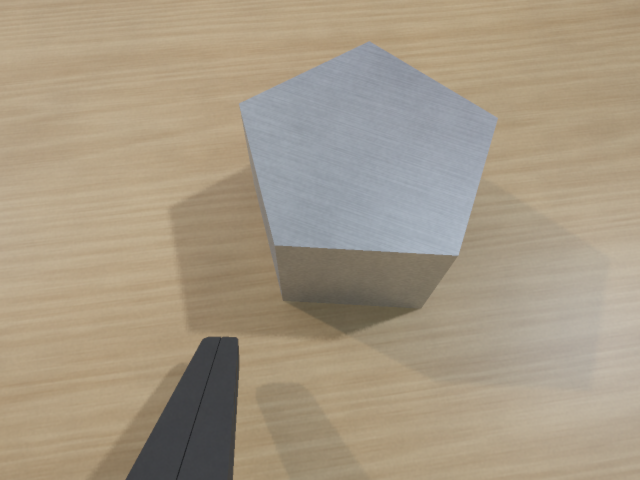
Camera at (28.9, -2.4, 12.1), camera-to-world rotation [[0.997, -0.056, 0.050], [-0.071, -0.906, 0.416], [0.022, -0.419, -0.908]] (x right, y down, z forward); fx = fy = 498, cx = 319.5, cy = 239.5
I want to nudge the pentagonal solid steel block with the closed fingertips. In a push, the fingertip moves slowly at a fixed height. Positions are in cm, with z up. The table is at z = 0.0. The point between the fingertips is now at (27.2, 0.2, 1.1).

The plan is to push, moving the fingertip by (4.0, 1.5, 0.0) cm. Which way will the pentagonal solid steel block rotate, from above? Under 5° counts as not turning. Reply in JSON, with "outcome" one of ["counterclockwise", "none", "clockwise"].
{"outcome": "counterclockwise"}

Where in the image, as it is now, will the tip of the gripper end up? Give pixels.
(393, 271)

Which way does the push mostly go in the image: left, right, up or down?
right
